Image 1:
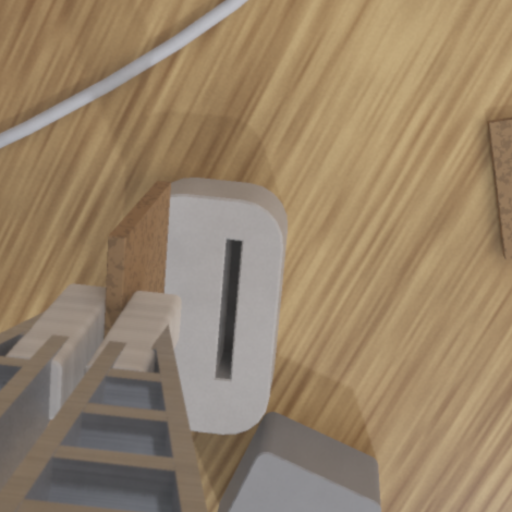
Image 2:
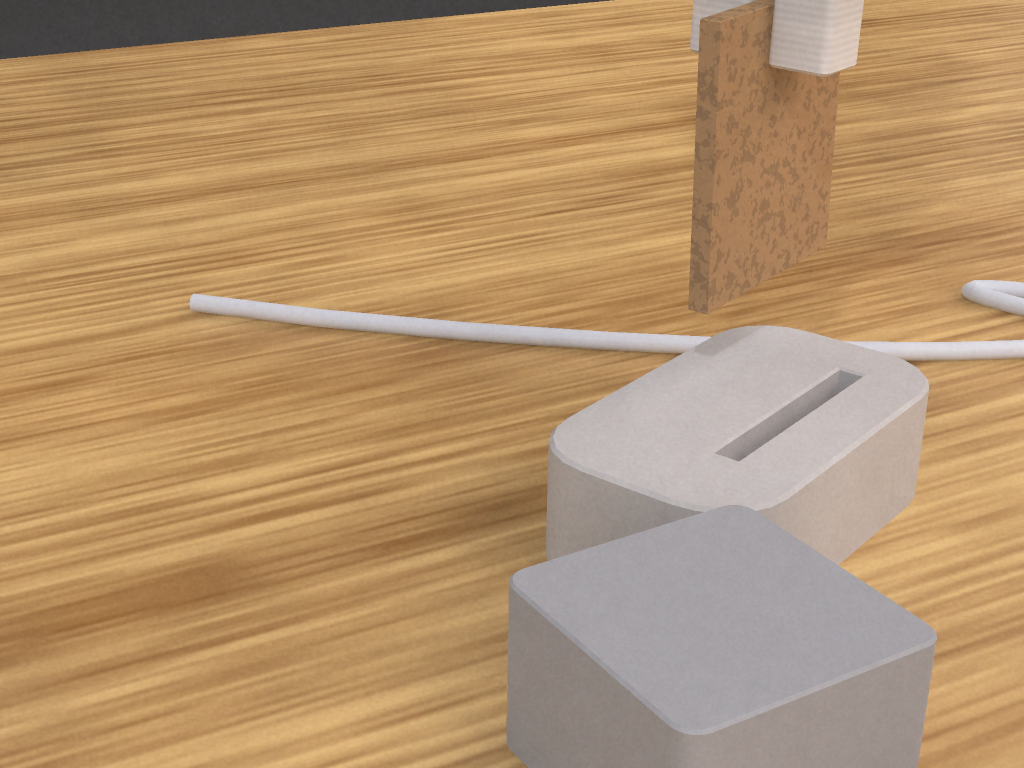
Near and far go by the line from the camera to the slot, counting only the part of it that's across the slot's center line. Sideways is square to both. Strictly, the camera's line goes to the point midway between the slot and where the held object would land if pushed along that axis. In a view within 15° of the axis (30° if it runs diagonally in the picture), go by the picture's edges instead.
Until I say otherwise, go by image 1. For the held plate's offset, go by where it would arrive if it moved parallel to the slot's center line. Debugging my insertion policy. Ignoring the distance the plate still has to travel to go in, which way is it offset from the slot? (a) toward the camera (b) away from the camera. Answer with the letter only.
a

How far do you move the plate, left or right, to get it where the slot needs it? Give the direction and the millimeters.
22 mm right

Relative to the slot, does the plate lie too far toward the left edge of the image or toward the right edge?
It lies too far toward the left edge.

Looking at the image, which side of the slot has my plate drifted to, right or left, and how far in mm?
Left, 22 mm
